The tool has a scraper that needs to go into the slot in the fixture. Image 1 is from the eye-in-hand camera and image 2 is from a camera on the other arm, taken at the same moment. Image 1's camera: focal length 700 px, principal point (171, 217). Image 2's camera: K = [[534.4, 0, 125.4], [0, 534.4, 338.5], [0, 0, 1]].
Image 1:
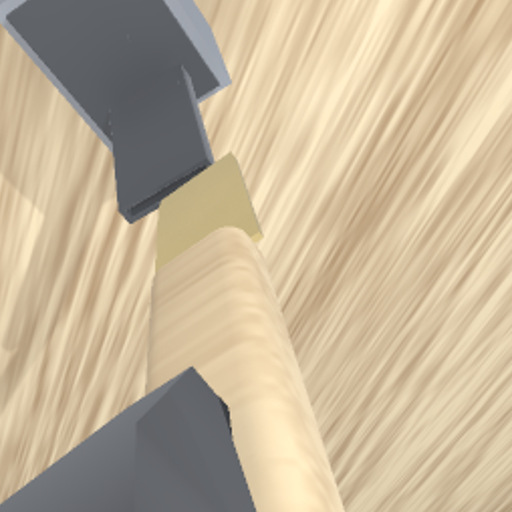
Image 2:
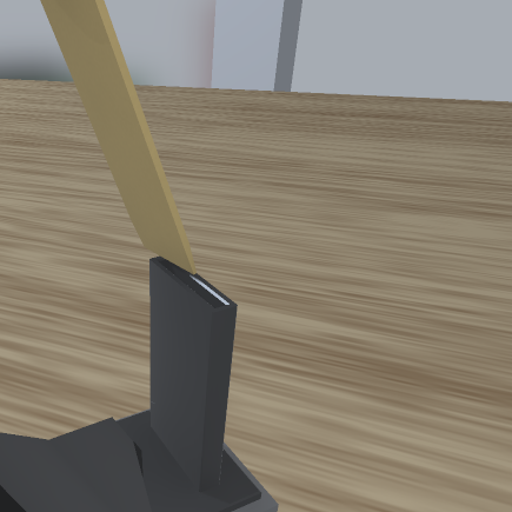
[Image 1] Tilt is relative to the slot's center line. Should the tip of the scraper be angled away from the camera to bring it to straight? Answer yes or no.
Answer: no
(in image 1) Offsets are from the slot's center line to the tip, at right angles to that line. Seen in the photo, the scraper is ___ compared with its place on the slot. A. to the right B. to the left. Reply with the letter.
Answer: A
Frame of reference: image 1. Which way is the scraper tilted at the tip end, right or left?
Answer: Right
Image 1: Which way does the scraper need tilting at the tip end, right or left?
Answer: Left
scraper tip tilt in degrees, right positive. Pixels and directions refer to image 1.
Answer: 2.7
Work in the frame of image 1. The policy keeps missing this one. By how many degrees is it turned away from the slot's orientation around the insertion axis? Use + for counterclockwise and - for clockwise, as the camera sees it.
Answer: 3.2°
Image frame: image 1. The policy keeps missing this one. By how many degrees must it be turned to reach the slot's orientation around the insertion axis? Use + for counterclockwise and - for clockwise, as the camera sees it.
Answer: -3.2°
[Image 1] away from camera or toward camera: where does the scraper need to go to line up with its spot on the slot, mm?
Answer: away from camera, 4.0 mm
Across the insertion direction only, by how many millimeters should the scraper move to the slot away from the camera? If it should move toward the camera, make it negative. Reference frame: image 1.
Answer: +4.0 mm
